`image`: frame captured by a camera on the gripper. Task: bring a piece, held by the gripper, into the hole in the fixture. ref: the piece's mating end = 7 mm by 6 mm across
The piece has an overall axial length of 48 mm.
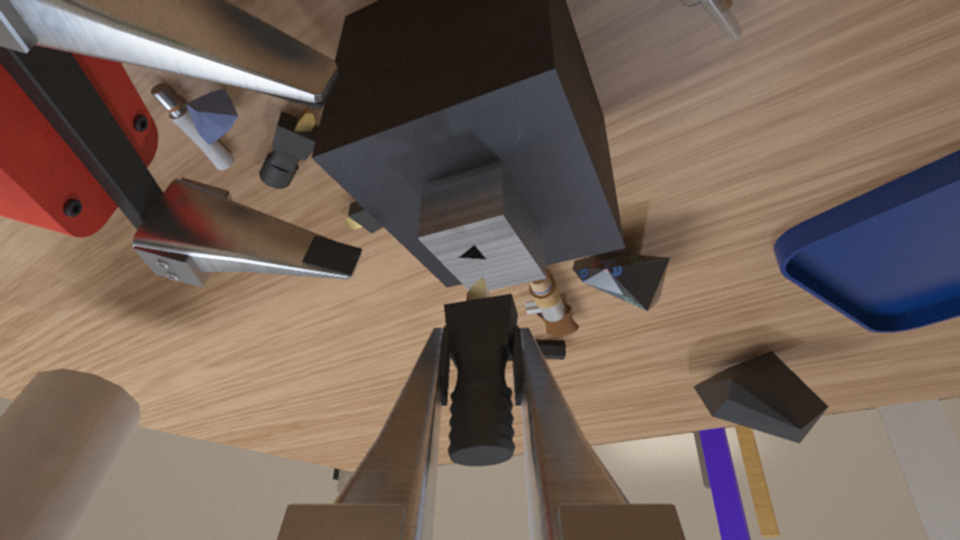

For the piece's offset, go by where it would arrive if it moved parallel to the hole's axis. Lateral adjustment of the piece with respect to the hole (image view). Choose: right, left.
Left
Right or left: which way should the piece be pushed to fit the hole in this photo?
It should be pushed to the left.
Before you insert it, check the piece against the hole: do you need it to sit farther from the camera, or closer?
Farther
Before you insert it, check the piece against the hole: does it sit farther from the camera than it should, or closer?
Closer
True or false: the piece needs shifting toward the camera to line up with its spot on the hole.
False
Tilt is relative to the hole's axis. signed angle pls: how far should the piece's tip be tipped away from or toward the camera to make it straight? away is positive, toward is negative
-13°
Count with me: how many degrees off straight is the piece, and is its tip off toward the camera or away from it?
13 degrees, away from the camera.
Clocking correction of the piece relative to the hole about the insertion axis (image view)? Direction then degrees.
CCW 11 deg
